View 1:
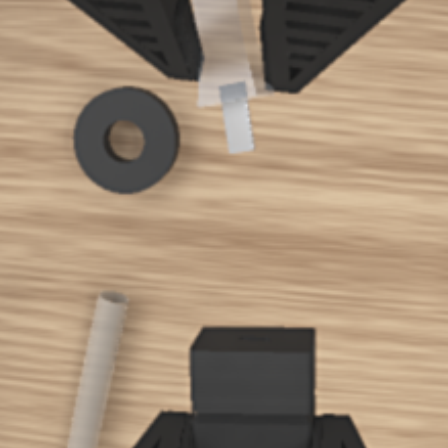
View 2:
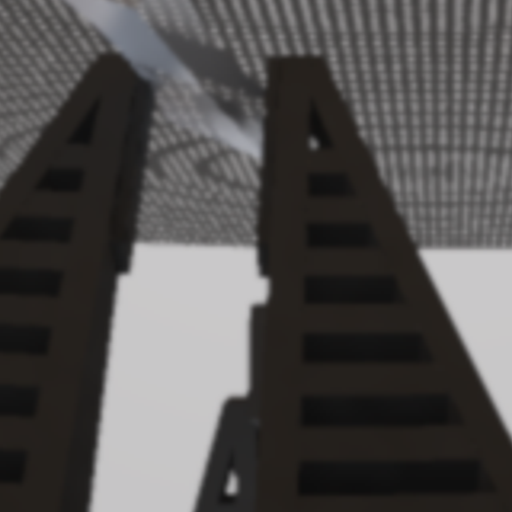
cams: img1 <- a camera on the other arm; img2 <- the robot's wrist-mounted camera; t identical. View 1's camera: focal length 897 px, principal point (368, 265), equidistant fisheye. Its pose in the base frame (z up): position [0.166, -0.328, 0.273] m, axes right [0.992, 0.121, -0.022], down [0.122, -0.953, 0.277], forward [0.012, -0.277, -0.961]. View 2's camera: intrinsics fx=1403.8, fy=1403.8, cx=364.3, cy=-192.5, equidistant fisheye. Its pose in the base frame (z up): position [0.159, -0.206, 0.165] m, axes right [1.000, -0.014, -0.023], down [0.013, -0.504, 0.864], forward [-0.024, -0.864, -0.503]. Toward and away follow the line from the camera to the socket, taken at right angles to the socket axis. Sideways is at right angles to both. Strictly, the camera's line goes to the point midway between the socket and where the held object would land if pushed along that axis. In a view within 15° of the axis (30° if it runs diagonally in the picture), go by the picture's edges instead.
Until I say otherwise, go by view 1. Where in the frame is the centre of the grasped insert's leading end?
(243, 151)

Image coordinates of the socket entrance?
(254, 338)

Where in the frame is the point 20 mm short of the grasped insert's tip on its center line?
(226, 37)

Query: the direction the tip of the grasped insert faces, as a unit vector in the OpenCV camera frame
[0.15, 0.98, 0.15]

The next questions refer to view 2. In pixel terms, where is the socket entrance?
(323, 359)

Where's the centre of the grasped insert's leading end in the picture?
(255, 148)

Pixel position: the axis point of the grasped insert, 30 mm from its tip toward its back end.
(144, 19)

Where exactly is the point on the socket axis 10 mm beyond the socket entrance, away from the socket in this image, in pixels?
(311, 339)

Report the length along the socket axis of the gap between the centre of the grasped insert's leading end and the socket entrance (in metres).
0.0284 m

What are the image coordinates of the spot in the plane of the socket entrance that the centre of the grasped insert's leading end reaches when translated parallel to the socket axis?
(297, 231)

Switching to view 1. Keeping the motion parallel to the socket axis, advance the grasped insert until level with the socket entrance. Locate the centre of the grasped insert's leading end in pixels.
(245, 313)

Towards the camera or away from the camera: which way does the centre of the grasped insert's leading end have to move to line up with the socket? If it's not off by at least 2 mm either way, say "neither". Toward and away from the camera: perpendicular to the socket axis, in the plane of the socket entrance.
Towards

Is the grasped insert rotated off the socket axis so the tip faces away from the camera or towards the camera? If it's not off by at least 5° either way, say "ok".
ok

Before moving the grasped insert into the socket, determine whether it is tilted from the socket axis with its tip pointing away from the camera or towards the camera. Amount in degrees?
Towards, 3°

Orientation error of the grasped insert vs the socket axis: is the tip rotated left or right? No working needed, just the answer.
Right

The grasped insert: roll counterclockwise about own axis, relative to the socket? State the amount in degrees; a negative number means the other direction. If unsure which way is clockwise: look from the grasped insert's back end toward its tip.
-26

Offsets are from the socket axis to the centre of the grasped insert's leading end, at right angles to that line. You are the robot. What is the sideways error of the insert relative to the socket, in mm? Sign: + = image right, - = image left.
-1.5 mm

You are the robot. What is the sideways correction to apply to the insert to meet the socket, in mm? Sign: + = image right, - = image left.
+1.5 mm

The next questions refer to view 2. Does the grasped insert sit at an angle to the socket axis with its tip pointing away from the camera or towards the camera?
Towards

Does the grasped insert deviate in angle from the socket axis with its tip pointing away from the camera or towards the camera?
Towards
